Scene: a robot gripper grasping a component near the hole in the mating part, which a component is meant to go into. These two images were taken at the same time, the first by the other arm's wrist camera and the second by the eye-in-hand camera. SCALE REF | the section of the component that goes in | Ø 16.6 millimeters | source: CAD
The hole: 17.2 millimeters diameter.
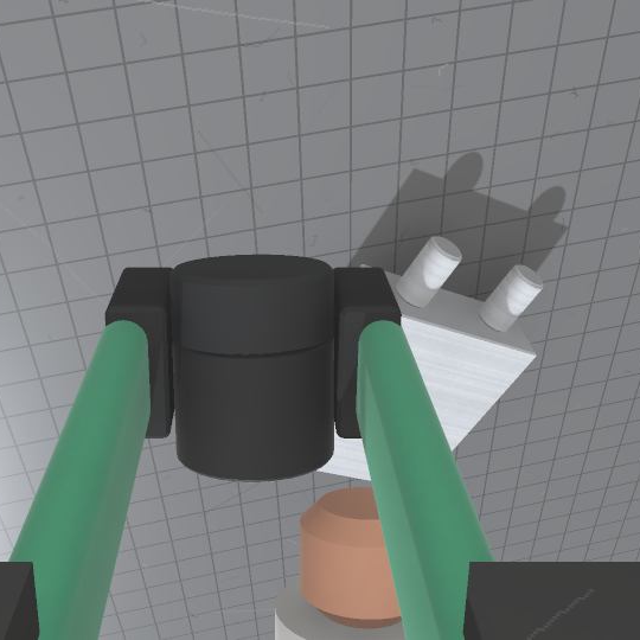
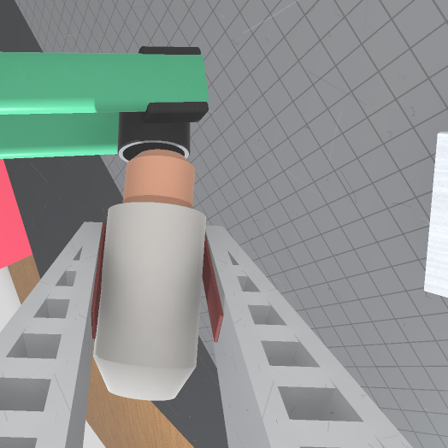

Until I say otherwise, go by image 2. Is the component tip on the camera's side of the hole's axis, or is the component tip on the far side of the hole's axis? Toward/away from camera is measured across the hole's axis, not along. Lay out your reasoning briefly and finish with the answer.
Image 2: leading end at (161, 158), hole at (153, 154)
Image 1: leading end at (365, 502), hole at (255, 452)
Let g be the gap along the axis, d the offset away from image 2's camera, and s the offset to the right in image 2
s ≈ 2.0 mm
In image 2 it looks 0.9 mm out along the axis: 0.93 g + 0.36 d = 0.9
In image 1 it looks 13.8 mm across the axis (right is positive): -0.96 d + 0.27 s = 13.8
Solving: g = 6.3 mm, d = -13.8 mm
Answer: Camera's side
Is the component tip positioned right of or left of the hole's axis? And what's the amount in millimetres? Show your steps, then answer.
Leading end at (161, 158), hole at (153, 154)
Gap along the axis ≈ 6.4 mm
Pushed straight in, it lands at (161, 133)
Its miss has a component of 7.8 px right
Scale that way ≈ 3.86 px/mm
Offset = 7.8 / 3.86 = 2.0 mm
Answer: 2.0 mm right
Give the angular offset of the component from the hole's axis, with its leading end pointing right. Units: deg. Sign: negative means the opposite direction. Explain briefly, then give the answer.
Leading end at (161, 158)
50 mm back along its center line: (143, 372)
If it were straight, that would be at (157, 373)
The difference has a component of 13.7 px left
At about 4.49 px/mm, that's 13.7 / 4.49 = 3.1 mm
Its rear end leans asin(3.1 / 50) = 4° that way, so its leading end points right
Answer: +4
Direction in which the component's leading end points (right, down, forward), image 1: [-0.01, -0.99, -0.15]
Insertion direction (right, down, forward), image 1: [-0.02, -0.98, -0.21]
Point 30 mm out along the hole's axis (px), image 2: (151, 262)
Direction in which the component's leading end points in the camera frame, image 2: [0.09, -0.99, 0.15]
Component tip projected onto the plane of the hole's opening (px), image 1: (365, 455)
